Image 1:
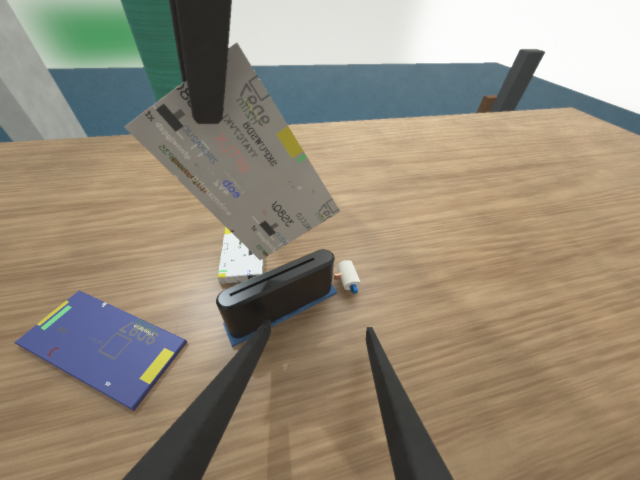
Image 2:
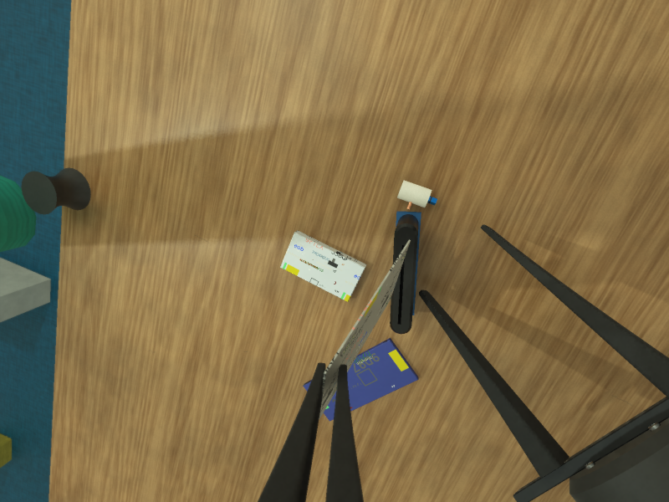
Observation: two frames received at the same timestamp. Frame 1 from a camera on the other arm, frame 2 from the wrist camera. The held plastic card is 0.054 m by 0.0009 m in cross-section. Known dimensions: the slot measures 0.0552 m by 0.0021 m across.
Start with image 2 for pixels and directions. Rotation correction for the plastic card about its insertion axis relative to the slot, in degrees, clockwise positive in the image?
-16
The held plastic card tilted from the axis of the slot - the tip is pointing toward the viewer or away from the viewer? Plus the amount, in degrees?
28° toward
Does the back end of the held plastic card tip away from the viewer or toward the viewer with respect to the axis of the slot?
Away
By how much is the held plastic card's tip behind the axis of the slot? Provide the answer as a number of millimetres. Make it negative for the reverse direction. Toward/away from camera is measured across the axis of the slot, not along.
-17.3
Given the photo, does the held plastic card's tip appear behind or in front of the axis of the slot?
In front
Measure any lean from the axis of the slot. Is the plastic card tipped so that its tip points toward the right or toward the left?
Its tip points toward the right.
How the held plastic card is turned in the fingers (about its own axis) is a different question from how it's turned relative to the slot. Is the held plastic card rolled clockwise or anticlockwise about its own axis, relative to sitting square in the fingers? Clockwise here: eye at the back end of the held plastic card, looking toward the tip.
Clockwise
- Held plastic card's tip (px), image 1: (299, 236)
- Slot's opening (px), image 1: (274, 275)
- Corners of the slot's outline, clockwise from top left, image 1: (229, 293), (313, 257), (314, 259), (230, 296)
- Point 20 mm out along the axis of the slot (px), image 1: (272, 253)
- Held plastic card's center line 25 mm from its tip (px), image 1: (273, 204)
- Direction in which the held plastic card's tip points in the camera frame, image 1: [0.48, 0.65, 0.59]
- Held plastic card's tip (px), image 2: (398, 272)
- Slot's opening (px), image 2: (401, 286)
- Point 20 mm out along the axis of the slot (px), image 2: (399, 297)
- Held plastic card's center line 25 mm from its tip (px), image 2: (380, 302)
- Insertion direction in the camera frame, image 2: [0.23, -0.26, 0.94]
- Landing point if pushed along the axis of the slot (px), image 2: (401, 260)
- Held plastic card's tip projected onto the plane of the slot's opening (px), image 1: (299, 263)
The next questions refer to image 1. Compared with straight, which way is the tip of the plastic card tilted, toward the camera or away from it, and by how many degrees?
Toward the camera, 8°
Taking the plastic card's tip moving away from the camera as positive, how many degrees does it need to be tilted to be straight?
8°
